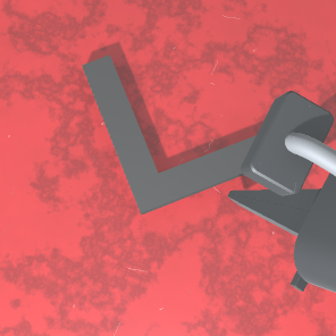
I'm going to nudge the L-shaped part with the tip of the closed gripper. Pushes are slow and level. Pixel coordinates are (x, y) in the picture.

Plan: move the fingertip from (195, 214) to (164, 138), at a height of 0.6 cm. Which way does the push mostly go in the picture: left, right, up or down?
up

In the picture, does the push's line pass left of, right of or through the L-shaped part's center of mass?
Through it

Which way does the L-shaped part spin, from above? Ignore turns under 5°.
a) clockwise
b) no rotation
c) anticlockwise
b
